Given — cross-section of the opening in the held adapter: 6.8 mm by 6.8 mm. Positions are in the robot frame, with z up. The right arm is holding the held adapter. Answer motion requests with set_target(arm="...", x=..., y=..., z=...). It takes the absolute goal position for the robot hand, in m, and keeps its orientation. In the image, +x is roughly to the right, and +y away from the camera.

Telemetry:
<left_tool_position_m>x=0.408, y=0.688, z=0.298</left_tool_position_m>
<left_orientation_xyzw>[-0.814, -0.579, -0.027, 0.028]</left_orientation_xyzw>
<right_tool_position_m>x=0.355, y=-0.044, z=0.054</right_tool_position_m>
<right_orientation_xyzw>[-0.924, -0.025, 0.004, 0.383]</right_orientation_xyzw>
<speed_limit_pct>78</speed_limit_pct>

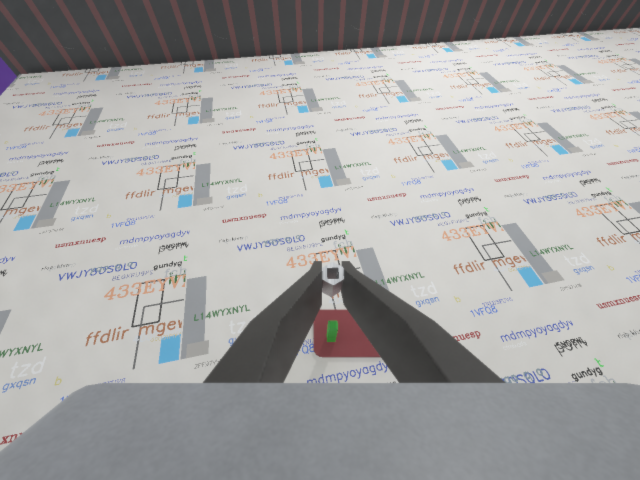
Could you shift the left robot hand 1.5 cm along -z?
set_target(arm="left", x=0.408, y=0.688, z=0.283)
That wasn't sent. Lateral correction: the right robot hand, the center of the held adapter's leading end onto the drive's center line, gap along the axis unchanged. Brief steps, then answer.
Now at x=0.355, y=-0.044, z=0.054
Move by x=0.002, y=-0.024, z=0.000
x: 0.355 + 0.002 = 0.357
y: -0.044 - 0.024 = -0.068
z: 0.054 + 0.000 = 0.054
Final answer: set_target(arm="right", x=0.357, y=-0.068, z=0.054)
